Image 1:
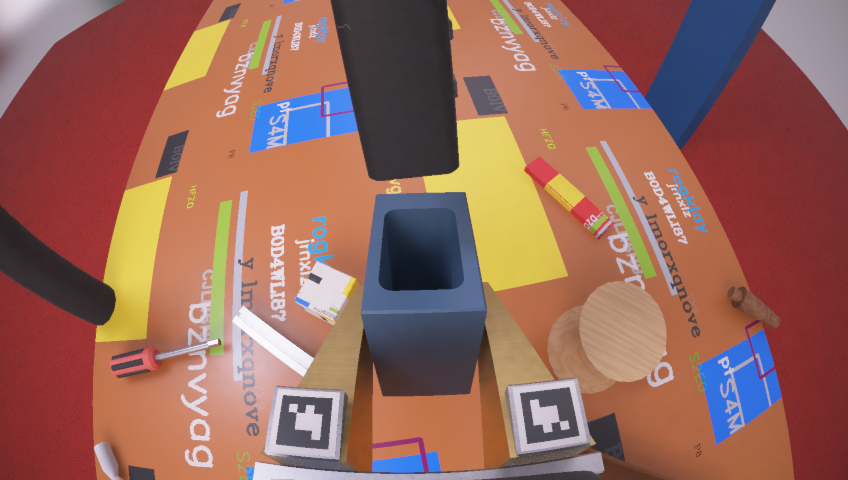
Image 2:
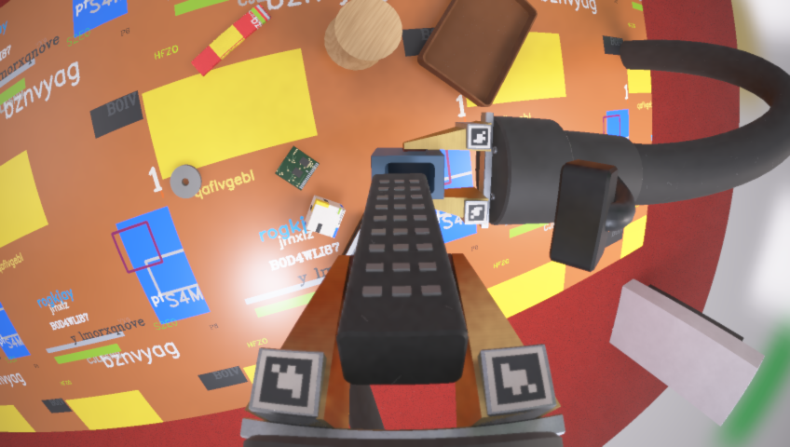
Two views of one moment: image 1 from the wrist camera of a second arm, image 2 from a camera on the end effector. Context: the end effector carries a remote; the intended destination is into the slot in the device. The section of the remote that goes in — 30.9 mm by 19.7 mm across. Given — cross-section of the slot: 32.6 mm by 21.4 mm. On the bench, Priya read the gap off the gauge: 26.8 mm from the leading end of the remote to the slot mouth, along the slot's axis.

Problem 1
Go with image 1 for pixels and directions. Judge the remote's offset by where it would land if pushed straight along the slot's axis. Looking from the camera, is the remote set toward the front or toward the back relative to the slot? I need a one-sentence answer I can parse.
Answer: It is set toward the back.

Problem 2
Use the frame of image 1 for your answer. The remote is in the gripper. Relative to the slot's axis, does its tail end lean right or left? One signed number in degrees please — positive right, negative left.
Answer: -5

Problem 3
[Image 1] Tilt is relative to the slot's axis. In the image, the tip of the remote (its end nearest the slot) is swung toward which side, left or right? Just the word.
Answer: right

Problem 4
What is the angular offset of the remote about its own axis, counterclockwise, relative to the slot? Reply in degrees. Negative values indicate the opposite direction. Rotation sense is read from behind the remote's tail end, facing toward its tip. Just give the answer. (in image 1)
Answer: 0

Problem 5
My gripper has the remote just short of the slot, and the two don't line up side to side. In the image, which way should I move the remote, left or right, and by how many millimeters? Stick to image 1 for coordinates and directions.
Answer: Right, 1 mm
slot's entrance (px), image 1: [420, 244]
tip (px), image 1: [413, 144]
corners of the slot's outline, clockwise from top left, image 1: [385, 209], [454, 207], [465, 288], [377, 291]
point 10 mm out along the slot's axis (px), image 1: [419, 215]
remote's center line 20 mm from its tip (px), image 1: [402, 66]
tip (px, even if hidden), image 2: [399, 189]
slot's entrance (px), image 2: [409, 178]
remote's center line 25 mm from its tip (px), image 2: [399, 205]
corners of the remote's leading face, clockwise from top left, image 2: [373, 175], [424, 174], [424, 203], [374, 204]
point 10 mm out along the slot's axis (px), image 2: [410, 181]
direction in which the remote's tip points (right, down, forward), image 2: [0.01, -0.41, 0.91]
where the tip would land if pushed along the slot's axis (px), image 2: [399, 180]
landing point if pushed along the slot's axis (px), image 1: [416, 228]
